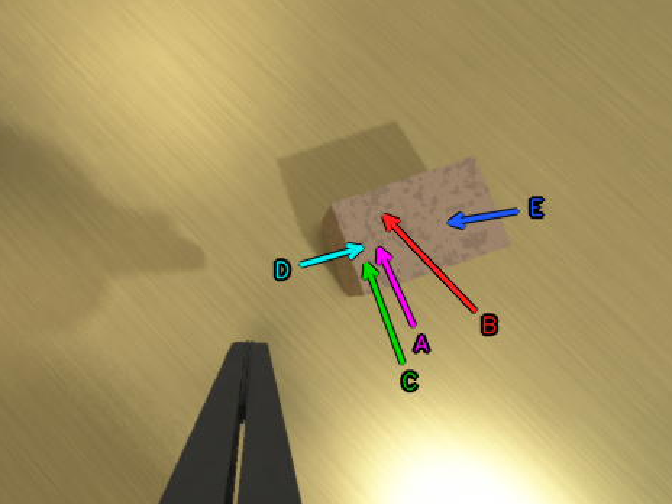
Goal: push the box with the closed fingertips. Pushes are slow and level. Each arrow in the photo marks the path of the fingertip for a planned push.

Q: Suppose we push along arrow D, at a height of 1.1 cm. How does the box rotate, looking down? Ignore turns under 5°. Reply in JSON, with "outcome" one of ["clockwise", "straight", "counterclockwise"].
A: {"outcome": "straight"}
